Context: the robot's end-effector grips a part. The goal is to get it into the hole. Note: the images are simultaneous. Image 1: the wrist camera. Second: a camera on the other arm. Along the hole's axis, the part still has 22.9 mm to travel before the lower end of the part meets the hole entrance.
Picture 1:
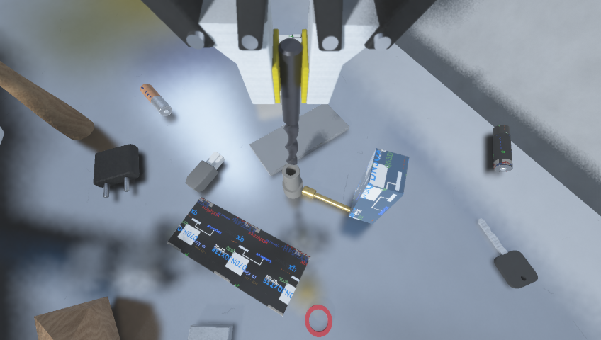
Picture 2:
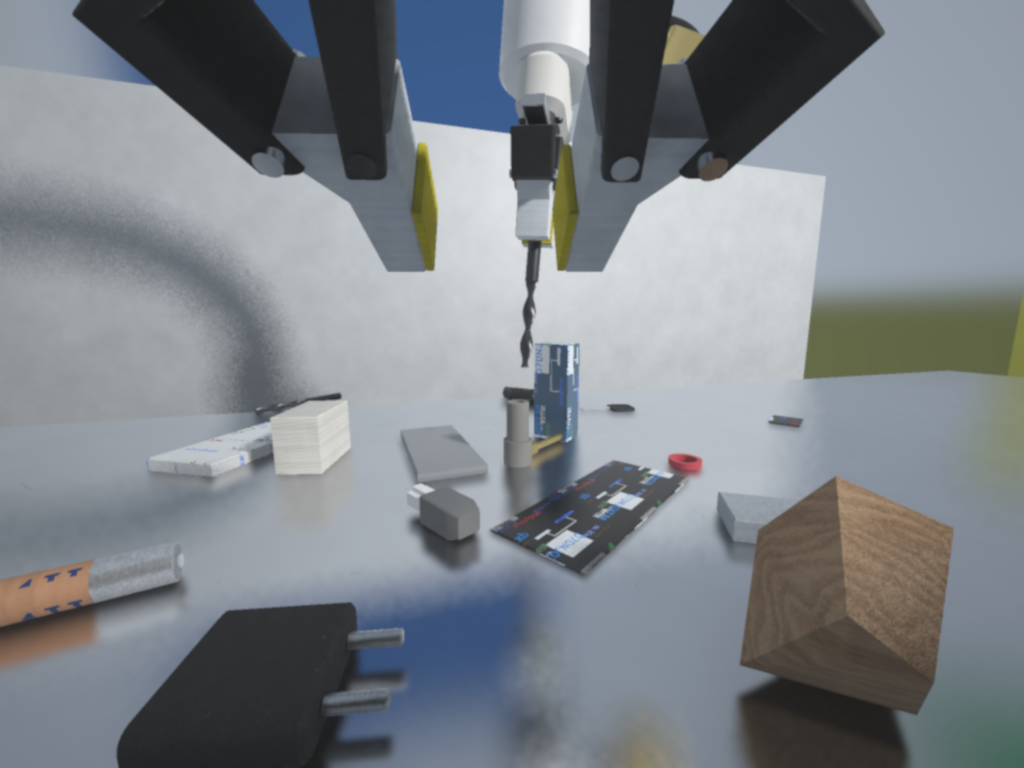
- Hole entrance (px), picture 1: [290, 170]
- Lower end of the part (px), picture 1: [291, 162]
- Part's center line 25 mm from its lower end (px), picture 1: [291, 146]
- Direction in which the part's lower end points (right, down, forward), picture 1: [-0.03, 0.38, 0.92]
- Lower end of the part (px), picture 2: [524, 367]
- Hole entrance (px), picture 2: [517, 401]
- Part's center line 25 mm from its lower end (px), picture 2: [527, 329]
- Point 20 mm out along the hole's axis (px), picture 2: [517, 371]
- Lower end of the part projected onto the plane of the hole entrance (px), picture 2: [524, 401]
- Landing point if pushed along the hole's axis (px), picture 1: [293, 175]
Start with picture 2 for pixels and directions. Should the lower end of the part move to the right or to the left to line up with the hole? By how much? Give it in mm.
4.6 mm left
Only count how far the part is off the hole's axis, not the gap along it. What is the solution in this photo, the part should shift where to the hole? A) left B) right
A
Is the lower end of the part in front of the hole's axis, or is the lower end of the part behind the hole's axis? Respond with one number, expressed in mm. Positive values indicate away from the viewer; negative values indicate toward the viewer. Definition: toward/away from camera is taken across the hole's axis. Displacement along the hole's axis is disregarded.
1.1
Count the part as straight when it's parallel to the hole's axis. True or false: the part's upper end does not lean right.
false
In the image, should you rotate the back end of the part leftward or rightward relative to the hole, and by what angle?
Leftward, 5°
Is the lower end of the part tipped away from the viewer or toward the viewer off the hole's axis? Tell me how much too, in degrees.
2° toward
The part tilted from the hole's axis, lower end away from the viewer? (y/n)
No
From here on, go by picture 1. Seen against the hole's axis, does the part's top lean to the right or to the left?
Right
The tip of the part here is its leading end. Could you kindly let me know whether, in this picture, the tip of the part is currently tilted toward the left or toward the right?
The tip is tilted toward the left.
